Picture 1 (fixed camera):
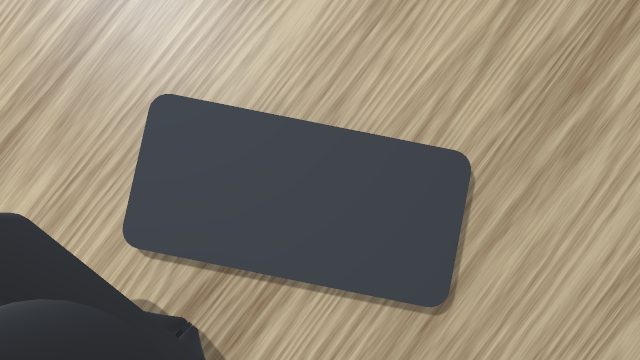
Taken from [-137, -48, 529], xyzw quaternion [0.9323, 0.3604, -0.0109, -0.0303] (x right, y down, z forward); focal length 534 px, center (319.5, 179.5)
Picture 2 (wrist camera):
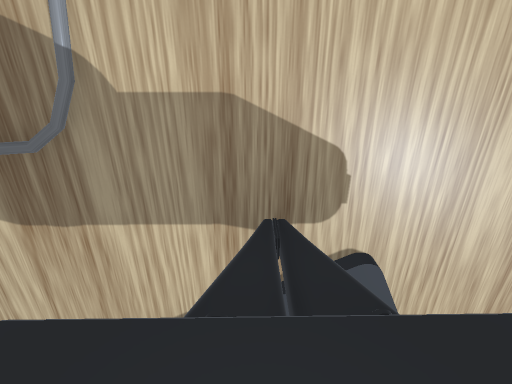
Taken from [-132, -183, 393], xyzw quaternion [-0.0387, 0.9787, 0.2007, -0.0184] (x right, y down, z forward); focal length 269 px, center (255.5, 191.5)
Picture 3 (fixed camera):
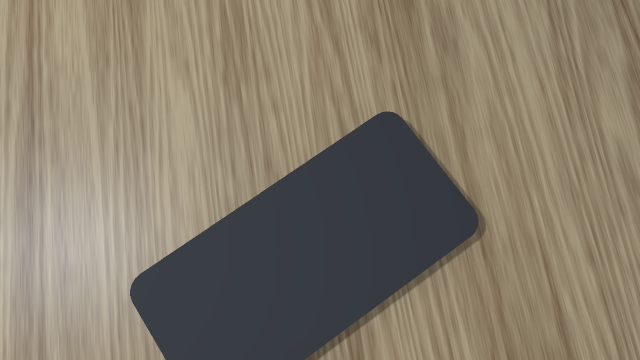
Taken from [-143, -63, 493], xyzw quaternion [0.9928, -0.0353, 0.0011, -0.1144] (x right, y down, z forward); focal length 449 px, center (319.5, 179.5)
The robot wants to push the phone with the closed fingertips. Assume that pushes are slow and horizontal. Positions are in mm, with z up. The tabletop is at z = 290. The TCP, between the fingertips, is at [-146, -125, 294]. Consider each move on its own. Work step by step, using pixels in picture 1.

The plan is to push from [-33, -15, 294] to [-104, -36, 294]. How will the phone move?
Center of mass: [297, 199]
Path: [549, 319] to [394, 245]
The line of the push goes through the center of mass.
That leaves almost no lever to turn it.
Answer: It slides along with almost no turn.

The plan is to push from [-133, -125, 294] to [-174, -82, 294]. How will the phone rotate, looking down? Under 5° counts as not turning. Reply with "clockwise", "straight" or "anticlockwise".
Center of mass: [297, 199]
Path: [206, 352] to [205, 214]
Looking along the push, its line passes 41 mm left of the center of mass.
Pushing on the left turns it clockwise.
Answer: clockwise

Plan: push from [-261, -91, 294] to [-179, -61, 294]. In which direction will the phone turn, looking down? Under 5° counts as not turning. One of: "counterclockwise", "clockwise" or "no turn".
Center of mass: [297, 199]
Path: [47, 97] to [231, 171]
The line of the push goes through the center of mass.
That leaves almost no lever to turn it.
Answer: no turn

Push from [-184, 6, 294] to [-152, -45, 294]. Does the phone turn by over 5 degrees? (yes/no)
Center of mass: [297, 199]
Path: [322, 53] to [299, 186]
The line of the push goes through the center of mass.
That leaves almost no lever to turn it.
Answer: no

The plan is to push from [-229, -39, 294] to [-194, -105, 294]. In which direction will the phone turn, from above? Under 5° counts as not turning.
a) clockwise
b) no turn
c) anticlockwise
Center of mass: [297, 199]
Path: [180, 59] to [136, 222]
Looking along the push, its line passes 66 mm right of the center of mass.
Pushing on the right turns it counterclockwise.
Answer: c

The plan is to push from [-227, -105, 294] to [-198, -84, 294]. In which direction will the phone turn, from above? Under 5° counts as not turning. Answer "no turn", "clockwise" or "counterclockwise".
Center of mass: [297, 199]
Path: [82, 172] to [162, 181]
Looking along the push, its line passes 1 mm left of the center of mass.
That leaves almost no lever to turn it.
Answer: no turn

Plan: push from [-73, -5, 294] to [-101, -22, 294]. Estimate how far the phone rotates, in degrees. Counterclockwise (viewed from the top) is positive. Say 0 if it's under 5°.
Center of mass: [297, 199]
Path: [494, 240] to [419, 225]
Looking along the push, its line passes 1 mm left of the center of mass.
That leaves almost no lever to turn it.
Answer: 0
